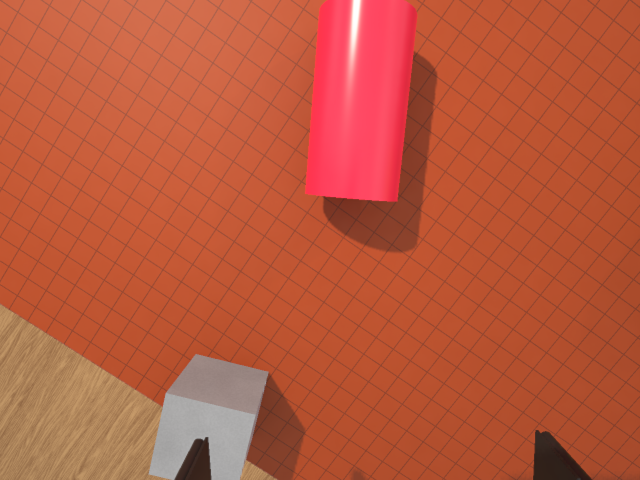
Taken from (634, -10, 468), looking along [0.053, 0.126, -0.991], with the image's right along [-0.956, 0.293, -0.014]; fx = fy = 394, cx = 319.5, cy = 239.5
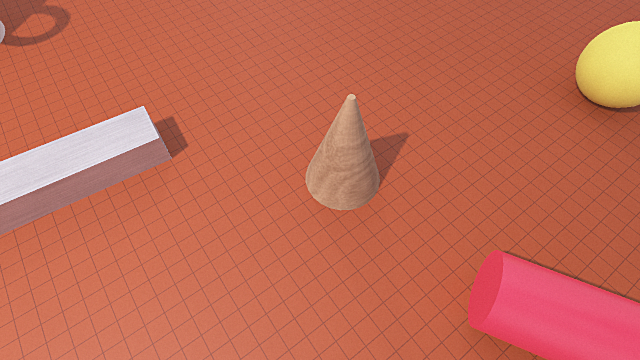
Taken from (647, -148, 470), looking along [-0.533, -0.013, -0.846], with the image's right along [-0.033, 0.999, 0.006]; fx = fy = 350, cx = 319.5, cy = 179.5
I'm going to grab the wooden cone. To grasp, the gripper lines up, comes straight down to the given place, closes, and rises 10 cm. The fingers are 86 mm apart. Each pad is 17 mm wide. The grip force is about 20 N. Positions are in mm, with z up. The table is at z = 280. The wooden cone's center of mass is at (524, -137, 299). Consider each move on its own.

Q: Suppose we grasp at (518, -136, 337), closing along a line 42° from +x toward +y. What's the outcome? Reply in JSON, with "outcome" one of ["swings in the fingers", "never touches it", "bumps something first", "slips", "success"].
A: {"outcome": "success"}

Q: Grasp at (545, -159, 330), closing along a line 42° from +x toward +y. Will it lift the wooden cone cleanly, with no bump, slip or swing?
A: No

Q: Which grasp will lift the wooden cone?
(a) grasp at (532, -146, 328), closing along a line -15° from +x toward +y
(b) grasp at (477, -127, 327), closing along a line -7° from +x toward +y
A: (a)

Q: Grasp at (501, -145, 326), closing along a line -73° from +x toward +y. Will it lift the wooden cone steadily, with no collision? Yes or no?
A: No

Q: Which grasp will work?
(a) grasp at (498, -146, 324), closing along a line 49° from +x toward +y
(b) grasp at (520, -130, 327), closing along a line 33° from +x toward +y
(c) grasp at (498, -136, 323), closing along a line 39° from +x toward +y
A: (b)

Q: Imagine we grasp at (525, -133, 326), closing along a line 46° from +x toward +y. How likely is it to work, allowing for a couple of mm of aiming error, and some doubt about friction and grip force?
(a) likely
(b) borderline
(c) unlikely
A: a

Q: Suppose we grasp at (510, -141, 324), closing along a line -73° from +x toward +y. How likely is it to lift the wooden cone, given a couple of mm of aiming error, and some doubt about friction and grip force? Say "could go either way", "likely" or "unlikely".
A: could go either way
